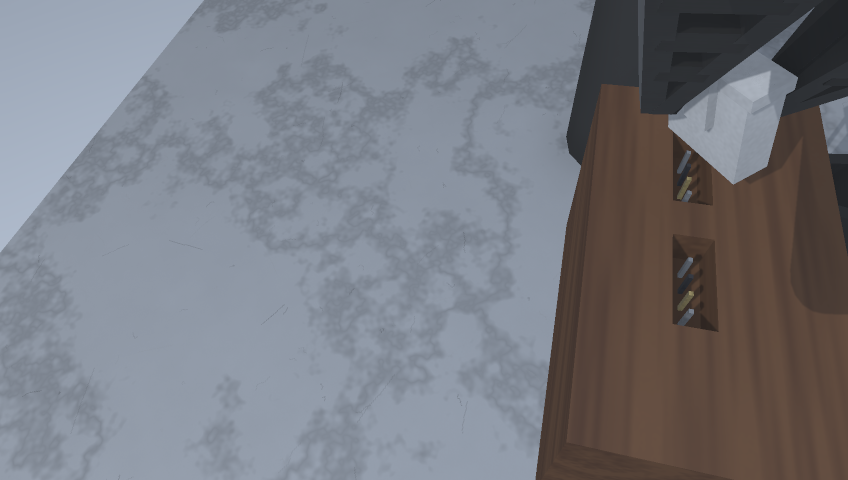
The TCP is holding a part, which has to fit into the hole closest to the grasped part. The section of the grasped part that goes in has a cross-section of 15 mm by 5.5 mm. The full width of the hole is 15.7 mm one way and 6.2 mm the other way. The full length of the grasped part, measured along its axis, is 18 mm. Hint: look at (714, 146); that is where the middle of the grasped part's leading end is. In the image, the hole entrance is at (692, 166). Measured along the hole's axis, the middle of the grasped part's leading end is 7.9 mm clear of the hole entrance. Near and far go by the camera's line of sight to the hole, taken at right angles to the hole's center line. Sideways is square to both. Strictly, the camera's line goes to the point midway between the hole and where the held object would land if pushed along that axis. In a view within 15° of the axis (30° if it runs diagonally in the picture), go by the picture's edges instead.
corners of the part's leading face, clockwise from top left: (668, 128), (698, 111), (766, 167), (732, 185)
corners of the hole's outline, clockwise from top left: (673, 130), (710, 134), (713, 205), (672, 200)
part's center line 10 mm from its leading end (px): (721, 99)
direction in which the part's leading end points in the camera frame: [0.33, 0.53, 0.78]
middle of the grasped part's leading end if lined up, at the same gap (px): (708, 134)
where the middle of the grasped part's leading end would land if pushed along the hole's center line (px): (697, 178)
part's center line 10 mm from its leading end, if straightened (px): (741, 98)

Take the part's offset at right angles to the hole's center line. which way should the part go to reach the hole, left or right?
left

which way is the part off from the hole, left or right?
right

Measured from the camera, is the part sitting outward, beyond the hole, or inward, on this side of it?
Inward

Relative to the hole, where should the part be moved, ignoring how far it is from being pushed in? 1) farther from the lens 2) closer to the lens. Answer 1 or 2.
1

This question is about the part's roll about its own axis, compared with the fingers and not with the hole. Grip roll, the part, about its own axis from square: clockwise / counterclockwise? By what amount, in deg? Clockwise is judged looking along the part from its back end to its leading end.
counterclockwise, 25 deg

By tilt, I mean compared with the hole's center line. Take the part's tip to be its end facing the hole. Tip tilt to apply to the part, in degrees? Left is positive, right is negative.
+13°

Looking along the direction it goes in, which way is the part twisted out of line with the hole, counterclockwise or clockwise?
It's twisted 36° counterclockwise out of line.

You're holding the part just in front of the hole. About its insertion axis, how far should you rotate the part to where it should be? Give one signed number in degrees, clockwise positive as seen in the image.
+36°
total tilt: 14 deg
